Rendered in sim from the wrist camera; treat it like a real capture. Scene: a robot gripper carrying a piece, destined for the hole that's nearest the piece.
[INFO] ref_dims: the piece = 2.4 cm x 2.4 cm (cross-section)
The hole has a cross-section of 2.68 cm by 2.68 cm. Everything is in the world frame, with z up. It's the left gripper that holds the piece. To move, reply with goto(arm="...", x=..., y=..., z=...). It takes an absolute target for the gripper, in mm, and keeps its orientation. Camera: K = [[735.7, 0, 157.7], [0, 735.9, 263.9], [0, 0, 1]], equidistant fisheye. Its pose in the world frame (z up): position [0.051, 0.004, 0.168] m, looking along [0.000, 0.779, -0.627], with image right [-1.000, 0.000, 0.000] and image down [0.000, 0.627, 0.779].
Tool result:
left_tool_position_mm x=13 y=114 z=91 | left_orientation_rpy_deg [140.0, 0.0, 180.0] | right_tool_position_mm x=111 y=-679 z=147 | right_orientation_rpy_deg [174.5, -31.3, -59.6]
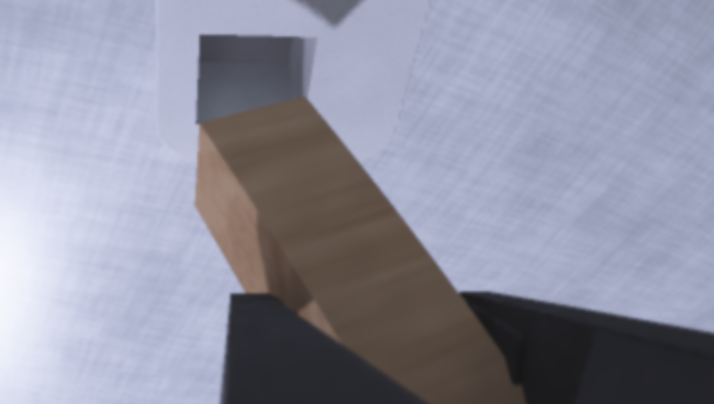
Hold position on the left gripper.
goto(arm="left", x=13, y=114, z=91)
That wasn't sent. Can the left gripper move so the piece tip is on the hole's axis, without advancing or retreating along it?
goto(arm="left", x=9, y=114, z=91)
